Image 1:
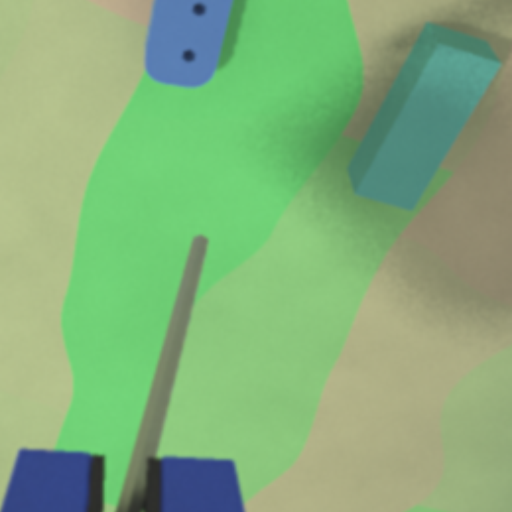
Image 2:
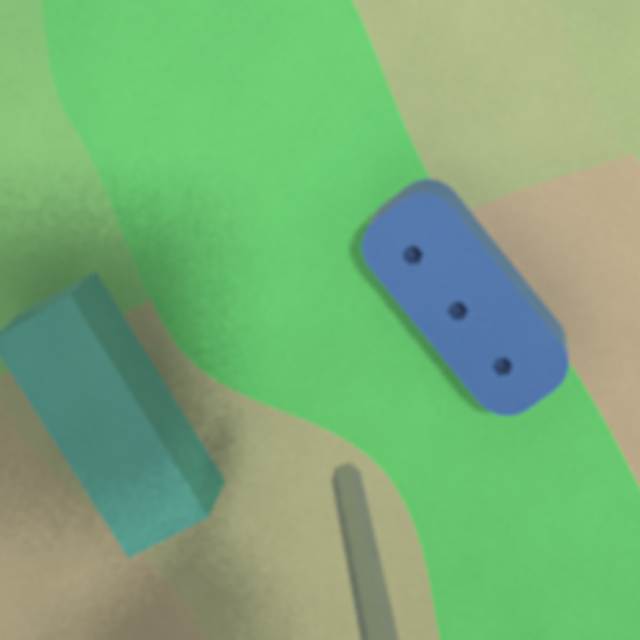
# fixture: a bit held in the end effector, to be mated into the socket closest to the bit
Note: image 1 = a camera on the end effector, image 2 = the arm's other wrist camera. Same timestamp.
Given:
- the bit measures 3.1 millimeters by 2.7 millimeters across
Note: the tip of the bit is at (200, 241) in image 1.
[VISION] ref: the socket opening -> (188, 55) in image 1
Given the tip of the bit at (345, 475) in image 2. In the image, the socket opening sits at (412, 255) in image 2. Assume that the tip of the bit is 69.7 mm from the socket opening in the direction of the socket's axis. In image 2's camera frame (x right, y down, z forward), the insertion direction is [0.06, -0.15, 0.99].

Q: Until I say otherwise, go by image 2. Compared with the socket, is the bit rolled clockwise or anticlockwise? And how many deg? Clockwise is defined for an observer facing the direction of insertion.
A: Can't tell exactly from this view: somewhere between 2° anticlockwise and 34° anticlockwise. A closer look or another angle would help.
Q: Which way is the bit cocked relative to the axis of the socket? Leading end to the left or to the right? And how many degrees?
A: left, 14°
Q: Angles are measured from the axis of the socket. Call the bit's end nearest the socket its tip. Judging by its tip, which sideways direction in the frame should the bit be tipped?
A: Right
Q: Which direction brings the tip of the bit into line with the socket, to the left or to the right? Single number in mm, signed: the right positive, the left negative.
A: 0
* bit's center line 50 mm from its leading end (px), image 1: (154, 416)
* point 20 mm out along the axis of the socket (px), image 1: (191, 98)
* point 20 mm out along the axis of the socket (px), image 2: (398, 301)
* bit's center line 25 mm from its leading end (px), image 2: (376, 625)
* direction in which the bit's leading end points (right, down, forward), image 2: [-0.20, -0.16, 0.97]
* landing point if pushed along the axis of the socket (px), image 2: (412, 254)
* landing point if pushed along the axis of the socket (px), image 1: (188, 56)
